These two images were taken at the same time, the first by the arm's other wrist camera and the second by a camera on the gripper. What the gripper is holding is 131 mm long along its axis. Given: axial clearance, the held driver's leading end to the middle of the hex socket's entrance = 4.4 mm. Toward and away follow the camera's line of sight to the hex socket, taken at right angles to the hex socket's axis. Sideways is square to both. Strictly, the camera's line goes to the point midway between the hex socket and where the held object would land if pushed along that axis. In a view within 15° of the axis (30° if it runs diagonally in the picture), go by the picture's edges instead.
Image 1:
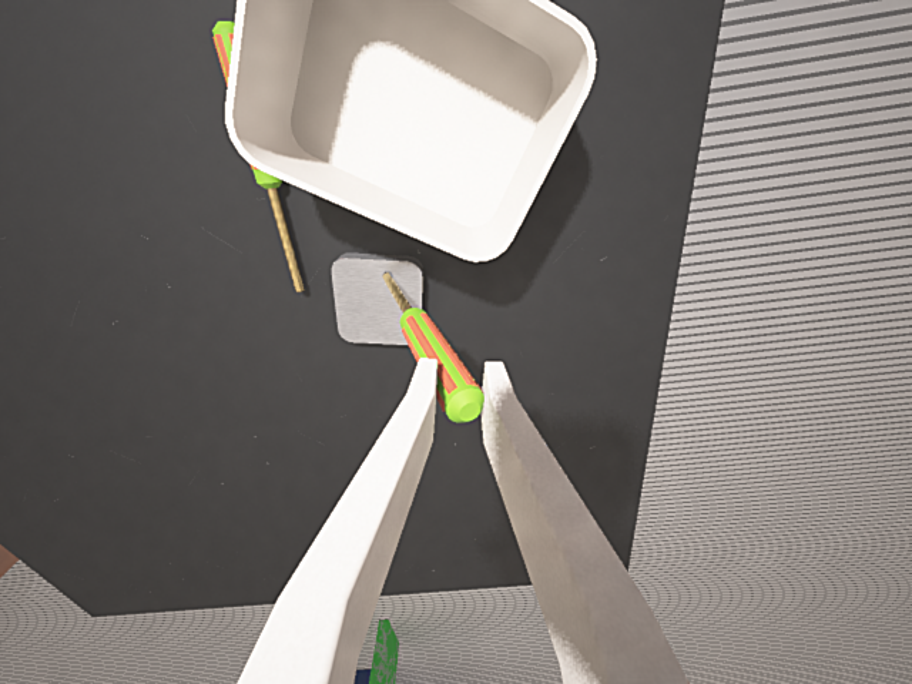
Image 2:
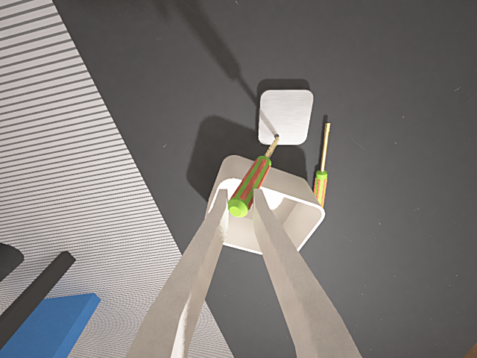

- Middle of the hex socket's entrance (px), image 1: (387, 276)
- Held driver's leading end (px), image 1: (386, 276)
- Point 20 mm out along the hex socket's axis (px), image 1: (382, 288)
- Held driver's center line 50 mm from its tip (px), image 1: (406, 309)
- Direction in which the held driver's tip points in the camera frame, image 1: [-0.35, -0.46, 0.82]
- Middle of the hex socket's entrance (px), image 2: (276, 136)
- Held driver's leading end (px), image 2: (277, 138)
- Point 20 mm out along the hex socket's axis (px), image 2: (280, 142)
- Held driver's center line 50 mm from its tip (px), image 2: (267, 156)
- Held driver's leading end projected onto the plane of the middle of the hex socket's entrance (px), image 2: (276, 137)
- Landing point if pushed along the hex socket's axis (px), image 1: (387, 274)
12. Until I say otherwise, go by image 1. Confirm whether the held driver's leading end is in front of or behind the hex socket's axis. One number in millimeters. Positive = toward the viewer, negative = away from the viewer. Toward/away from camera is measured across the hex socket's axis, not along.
1.2
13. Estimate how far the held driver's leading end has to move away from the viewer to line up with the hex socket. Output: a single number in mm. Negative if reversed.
1.2
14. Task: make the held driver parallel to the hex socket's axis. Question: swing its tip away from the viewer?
No
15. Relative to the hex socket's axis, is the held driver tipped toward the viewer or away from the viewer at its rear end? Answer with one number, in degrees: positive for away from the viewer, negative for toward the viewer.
-10
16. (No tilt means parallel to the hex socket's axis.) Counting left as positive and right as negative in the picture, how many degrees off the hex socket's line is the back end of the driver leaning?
-18°
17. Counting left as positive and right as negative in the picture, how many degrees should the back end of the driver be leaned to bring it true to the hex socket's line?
18°
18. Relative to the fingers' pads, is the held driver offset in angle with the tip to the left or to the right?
Left
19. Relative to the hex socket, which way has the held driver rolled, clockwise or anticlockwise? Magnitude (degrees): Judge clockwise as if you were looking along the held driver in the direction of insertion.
Hard to tell from this view: somewhere between 35° clockwise and 7° anticlockwise. A closer look or another angle would help.
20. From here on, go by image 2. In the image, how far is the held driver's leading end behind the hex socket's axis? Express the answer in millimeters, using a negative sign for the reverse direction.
1.1
